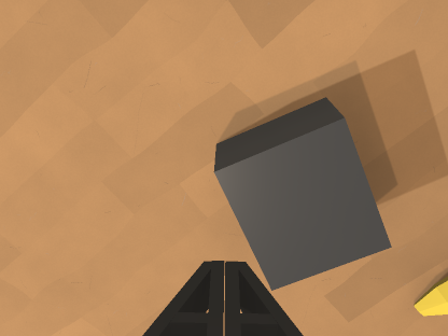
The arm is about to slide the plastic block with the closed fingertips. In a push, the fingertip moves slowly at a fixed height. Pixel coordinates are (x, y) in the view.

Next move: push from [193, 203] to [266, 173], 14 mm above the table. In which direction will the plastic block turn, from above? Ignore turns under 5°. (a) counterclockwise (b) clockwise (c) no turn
b
